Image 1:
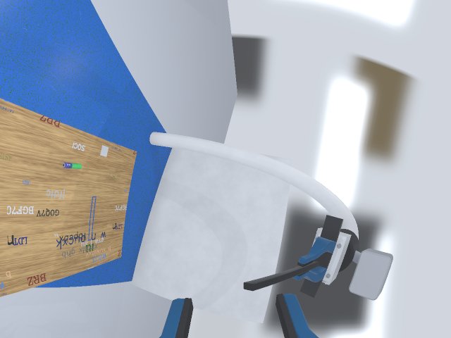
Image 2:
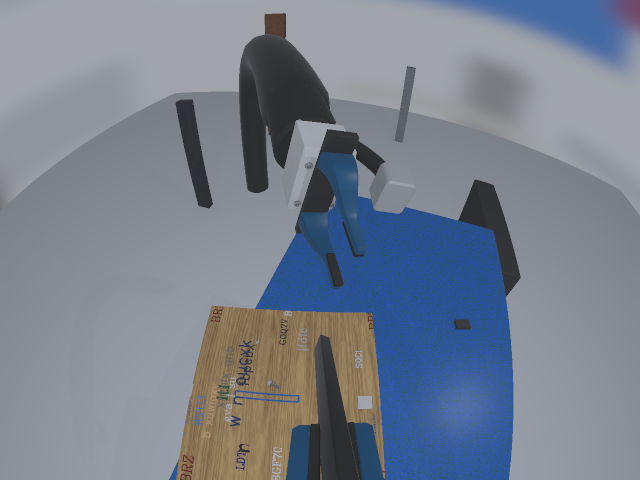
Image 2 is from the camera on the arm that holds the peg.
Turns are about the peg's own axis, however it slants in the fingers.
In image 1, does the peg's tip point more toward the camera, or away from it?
toward

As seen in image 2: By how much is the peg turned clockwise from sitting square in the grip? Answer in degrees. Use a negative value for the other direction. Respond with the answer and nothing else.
+23

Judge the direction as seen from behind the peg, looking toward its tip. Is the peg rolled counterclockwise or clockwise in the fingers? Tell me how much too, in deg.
clockwise, 23°
